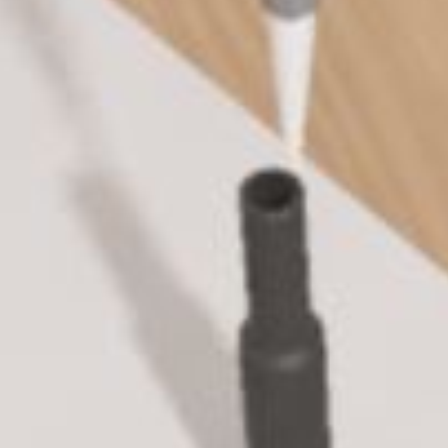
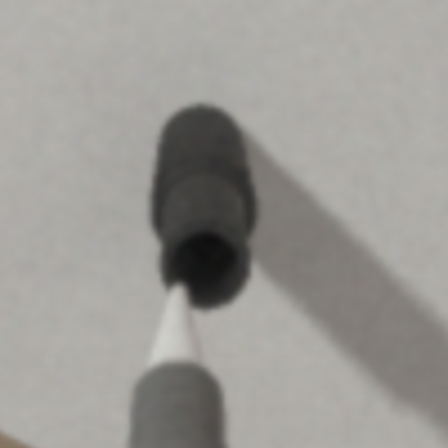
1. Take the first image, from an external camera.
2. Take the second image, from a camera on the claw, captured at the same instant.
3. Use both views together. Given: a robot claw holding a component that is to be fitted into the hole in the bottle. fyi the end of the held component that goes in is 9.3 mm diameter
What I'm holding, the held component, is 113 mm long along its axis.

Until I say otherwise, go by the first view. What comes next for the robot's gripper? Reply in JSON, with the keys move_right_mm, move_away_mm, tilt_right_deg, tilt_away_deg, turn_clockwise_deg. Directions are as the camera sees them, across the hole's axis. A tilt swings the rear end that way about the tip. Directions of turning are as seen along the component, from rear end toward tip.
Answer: {"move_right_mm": -4.5, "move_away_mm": -0.8, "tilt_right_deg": -2, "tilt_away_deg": -6, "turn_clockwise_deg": 0}
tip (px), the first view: (293, 168)
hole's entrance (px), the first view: (271, 191)
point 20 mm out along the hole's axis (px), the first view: (266, 119)
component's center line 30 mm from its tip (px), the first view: (291, 47)
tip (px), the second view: (178, 291)
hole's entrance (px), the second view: (205, 265)
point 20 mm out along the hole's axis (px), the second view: (206, 297)
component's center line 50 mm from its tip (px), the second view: (177, 434)
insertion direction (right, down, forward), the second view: [0.01, -0.40, 0.92]
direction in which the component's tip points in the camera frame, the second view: [0.00, -0.49, 0.87]
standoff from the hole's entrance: 5.2 mm
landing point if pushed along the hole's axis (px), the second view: (178, 283)
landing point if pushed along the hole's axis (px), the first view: (294, 186)
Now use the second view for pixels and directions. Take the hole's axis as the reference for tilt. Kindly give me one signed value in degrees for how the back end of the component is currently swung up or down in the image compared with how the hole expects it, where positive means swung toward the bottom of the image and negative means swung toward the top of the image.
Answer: +6°
